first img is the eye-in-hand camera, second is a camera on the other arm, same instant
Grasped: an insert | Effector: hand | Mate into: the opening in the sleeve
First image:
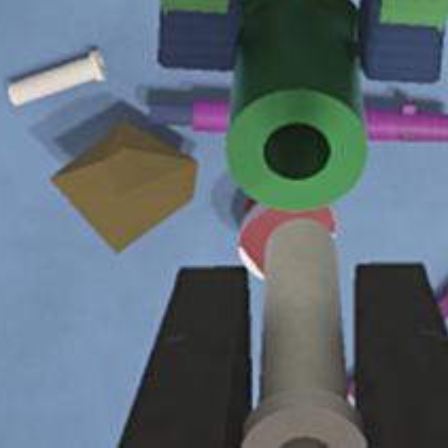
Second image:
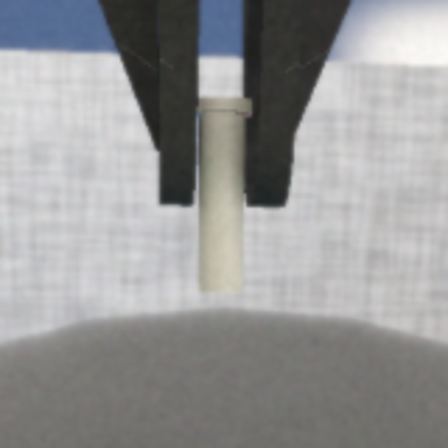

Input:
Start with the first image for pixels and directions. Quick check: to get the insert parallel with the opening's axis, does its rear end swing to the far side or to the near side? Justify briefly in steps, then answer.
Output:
If it were straight, the insert would be seen about 39° from end-on
It's seen about 29° from end-on
Its rear end leans 39 - 29 = 10° to the near side, so its leading end points to the far side
Answer: Far side

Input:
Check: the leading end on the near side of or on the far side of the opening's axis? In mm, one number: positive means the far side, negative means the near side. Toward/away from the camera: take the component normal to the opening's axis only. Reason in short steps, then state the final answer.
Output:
The first image: leading end at x=301, y=251, opening at x=296, y=151
The second image: leading end at x=220, y=292, opening at x=224, y=371
Let g be the gap along the axis, d the offset away from the first image's camera, and s the offset to the right in the first image
s ≈ 0.3 mm
In the first image it looks 9.1 mm out along the axis: 0.56 g + 0.83 d = 9.1
In the second image it looks 11.7 mm out along the axis: 1.0 g - 0.04 d = 11.7
Solving: g = 11.8 mm, d = 3.0 mm
Answer: 3.0

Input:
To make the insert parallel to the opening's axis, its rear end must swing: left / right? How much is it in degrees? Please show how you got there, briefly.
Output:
Leading end at x=301, y=251
20 mm back along its center line: x=303, y=389
If it were straight, that would be at x=303, y=426
The difference has a component of 0.1 px right
At about 13.16 px/mm, that's 0.1 / 13.16 = 0.0 mm
Its rear end leans asin(0.0 / 20) = 0° that way
Answer: 0°
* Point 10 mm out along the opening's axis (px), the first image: x=297, y=213
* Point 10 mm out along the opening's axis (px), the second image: x=224, y=302
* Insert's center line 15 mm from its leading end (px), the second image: x=221, y=190
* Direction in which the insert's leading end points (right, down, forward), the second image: [-0.01, 1.00, 0.07]
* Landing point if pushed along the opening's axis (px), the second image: x=220, y=372
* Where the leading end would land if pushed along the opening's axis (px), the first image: x=300, y=175
